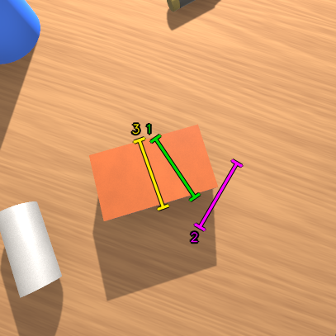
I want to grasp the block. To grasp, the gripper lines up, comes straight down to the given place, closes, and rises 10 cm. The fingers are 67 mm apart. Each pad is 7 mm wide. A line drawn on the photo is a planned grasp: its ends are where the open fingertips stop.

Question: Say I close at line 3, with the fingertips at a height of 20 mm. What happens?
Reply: It's held firmly, and lifts cleanly.
